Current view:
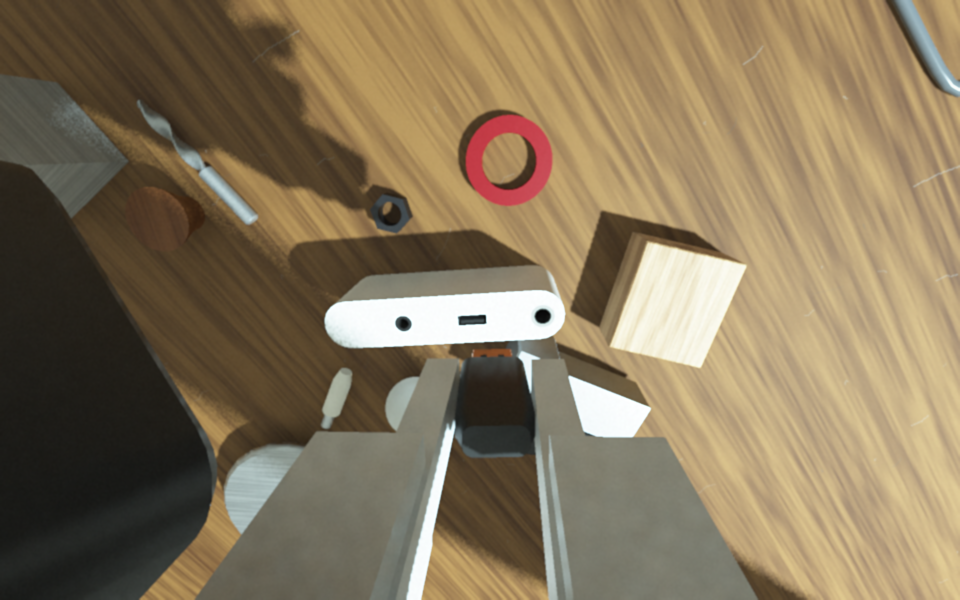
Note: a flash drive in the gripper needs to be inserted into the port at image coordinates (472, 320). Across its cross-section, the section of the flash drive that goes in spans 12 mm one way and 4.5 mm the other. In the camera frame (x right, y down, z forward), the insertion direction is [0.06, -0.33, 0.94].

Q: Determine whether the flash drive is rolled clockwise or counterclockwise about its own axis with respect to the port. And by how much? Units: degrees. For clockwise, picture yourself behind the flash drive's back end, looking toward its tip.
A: clockwise, 3°

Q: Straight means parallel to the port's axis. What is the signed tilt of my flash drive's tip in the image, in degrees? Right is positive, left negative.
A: -2°

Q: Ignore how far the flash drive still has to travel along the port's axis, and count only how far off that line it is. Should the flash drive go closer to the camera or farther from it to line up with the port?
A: Farther

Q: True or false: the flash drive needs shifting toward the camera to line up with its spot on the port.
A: False

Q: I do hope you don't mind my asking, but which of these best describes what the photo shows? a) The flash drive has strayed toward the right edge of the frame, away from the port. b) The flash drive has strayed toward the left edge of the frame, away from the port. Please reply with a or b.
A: a

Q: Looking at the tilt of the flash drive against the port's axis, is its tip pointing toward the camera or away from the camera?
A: away

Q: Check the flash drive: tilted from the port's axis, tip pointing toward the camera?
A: no

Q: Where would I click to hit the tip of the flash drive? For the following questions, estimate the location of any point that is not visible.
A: (492, 355)

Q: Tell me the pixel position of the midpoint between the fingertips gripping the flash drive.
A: (495, 375)

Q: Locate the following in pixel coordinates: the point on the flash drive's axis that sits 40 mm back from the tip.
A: (495, 421)

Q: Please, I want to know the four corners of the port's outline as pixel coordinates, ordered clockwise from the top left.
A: (456, 315), (486, 313), (487, 324), (458, 326)

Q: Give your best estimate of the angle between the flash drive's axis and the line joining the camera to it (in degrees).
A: 22°

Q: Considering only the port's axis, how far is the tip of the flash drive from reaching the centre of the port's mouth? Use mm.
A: 42 mm

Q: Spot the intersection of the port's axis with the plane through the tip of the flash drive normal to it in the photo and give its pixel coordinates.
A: (462, 369)

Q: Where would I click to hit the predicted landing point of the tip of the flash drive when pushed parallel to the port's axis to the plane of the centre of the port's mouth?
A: (495, 308)
